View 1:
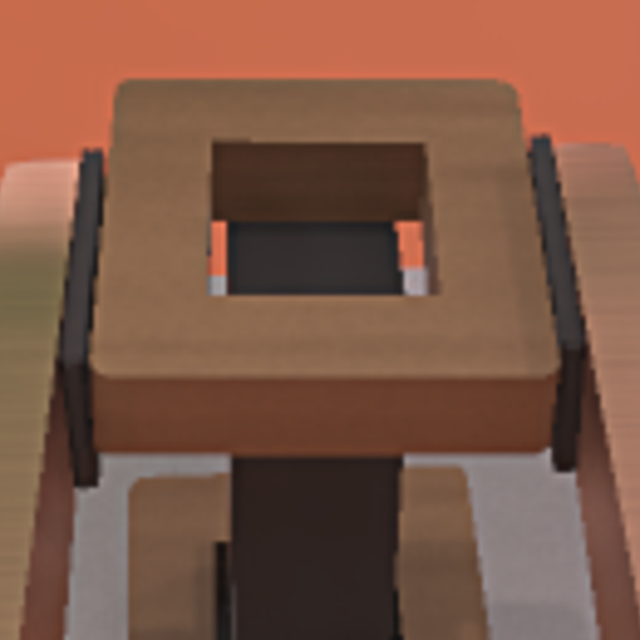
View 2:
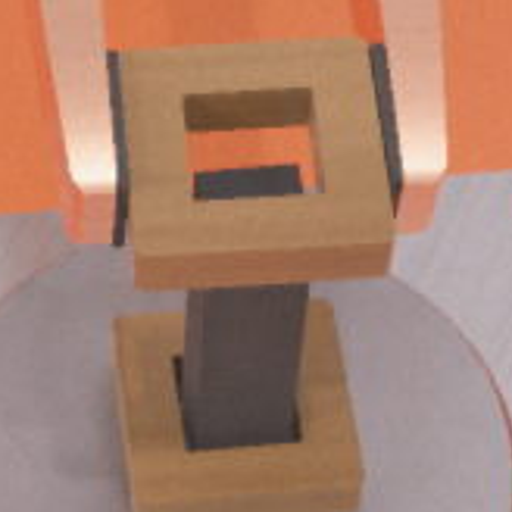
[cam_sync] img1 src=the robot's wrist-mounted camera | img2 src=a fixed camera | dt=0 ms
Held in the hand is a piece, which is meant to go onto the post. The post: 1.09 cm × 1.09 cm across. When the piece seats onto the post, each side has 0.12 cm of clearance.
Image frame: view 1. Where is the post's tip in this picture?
(315, 271)

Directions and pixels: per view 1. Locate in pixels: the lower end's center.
(318, 295)

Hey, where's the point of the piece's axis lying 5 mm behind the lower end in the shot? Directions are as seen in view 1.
(320, 234)

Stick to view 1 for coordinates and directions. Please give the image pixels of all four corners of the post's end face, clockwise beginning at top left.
(225, 212), (394, 206), (410, 334), (229, 341)

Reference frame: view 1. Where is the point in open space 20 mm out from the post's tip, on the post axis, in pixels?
(320, 24)

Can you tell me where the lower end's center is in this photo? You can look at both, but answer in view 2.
(250, 181)

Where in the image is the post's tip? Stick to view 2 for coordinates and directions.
(253, 208)

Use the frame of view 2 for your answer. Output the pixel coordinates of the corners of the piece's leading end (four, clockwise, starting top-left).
(115, 89), (360, 74), (391, 278), (134, 294)

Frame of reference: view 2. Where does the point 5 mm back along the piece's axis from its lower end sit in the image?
(252, 152)

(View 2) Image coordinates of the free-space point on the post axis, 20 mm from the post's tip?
(265, 80)

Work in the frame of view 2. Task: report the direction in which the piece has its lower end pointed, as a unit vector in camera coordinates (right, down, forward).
[0.02, 0.50, 0.87]

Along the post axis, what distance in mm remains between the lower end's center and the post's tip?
1 mm

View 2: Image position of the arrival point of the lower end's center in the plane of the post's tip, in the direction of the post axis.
(249, 187)

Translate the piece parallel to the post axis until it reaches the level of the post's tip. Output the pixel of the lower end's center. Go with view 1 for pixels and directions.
(318, 305)

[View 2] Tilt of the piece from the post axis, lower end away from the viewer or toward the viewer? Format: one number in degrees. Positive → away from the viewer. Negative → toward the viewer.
3

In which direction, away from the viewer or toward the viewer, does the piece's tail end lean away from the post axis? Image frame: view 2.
toward

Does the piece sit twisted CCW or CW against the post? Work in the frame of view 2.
It sits twisted 2° CW.

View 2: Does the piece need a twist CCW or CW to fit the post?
It needs a 2° twist CCW.

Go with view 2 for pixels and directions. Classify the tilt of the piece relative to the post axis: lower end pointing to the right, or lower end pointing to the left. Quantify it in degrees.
0 degrees

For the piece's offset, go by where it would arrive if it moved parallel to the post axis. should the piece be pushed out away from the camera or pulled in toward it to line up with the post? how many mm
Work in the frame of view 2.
pulled in toward the camera, 3 mm

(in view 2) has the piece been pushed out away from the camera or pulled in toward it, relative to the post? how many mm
pushed out away from the camera, 3 mm
